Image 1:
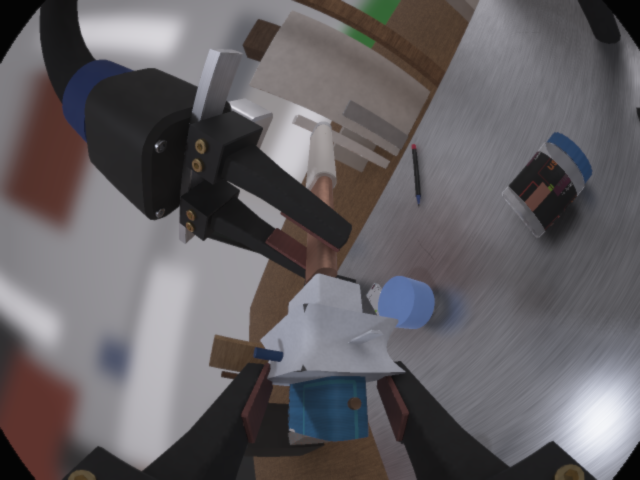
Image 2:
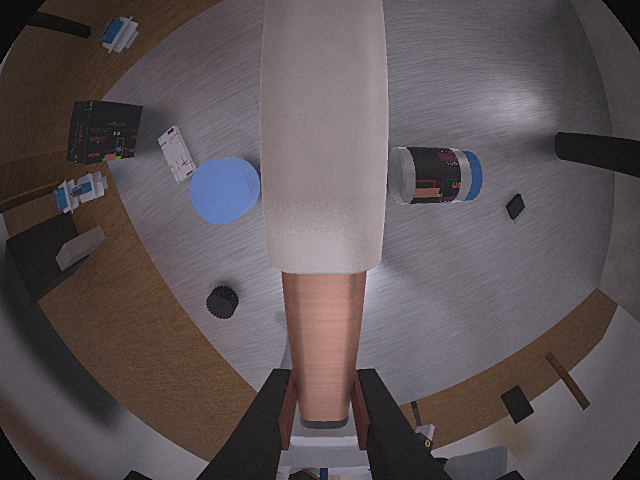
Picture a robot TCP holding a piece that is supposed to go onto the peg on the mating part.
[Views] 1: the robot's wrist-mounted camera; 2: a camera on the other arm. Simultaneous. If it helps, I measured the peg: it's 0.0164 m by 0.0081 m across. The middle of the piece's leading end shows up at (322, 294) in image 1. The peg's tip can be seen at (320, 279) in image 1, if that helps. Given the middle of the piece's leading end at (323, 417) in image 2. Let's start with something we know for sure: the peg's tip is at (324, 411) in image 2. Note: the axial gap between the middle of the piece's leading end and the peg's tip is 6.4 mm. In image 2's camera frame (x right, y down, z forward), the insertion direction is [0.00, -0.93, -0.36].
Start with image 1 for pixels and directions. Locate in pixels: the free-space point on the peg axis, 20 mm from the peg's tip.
(321, 330)

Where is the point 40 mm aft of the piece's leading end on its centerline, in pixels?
(322, 411)

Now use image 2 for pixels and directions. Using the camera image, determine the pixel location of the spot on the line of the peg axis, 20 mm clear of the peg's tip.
(324, 432)

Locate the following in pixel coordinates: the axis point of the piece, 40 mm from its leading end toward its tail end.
(323, 449)

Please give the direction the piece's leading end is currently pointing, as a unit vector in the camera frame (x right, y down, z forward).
[0.00, -0.93, -0.36]

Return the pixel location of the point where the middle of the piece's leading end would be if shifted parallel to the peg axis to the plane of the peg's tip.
(323, 410)

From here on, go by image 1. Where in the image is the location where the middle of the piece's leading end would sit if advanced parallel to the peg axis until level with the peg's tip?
(321, 279)

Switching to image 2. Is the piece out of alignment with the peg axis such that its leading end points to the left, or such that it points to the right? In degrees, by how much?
0°

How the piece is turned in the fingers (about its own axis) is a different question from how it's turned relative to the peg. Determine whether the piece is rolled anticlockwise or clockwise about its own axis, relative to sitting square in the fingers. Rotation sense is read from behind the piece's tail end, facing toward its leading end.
clockwise

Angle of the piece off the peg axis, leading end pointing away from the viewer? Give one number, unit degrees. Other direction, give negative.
0

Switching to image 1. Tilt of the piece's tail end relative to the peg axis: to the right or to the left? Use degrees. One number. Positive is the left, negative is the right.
0
